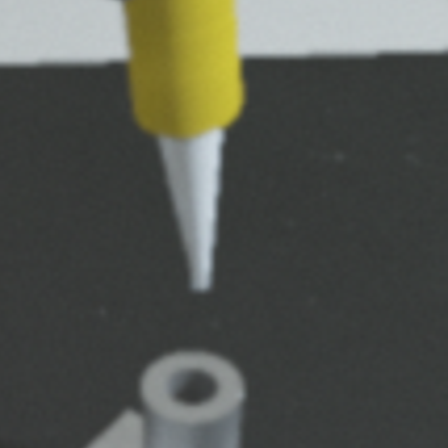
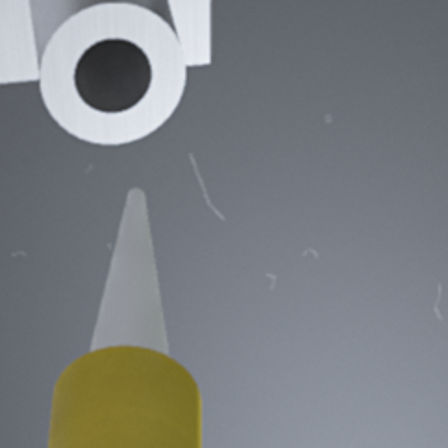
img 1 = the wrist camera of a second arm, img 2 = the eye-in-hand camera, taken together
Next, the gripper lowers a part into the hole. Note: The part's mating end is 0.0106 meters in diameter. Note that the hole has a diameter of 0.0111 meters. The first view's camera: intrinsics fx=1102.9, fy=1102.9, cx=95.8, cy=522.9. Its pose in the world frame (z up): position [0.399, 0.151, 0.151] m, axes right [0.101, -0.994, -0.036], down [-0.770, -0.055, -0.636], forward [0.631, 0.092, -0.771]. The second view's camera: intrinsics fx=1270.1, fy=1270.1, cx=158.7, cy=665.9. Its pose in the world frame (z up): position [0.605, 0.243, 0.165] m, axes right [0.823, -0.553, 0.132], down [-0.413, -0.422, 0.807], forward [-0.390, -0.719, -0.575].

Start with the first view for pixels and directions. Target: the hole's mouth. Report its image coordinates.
(192, 386)
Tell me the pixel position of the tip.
(201, 284)
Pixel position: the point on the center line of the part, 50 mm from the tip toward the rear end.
(182, 39)
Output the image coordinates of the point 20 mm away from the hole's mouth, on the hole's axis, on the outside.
(195, 309)
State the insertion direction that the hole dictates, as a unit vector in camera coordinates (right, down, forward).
[0.04, 0.64, 0.77]
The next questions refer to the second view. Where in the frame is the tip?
(136, 195)
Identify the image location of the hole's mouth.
(113, 76)
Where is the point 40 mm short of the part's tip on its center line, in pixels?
(126, 410)
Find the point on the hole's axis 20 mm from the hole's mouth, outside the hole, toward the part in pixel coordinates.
(130, 159)
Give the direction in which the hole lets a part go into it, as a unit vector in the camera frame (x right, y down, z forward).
[-0.13, -0.81, 0.58]
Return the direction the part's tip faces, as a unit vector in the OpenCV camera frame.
[0.02, -0.81, 0.59]
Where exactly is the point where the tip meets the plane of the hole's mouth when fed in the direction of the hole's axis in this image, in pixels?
(113, 84)
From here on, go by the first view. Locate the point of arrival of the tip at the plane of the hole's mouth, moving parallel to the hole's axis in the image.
(196, 388)
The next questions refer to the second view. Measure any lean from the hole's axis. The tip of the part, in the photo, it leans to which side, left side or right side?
right
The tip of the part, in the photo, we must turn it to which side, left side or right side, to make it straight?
left
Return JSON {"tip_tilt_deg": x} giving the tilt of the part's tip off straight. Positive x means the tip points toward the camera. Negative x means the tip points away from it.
{"tip_tilt_deg": -2}
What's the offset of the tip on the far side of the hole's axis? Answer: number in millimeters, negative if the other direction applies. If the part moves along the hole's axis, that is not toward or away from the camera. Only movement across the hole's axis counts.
1.1
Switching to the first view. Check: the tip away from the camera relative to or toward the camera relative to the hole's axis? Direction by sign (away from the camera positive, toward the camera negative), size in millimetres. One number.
-0.6
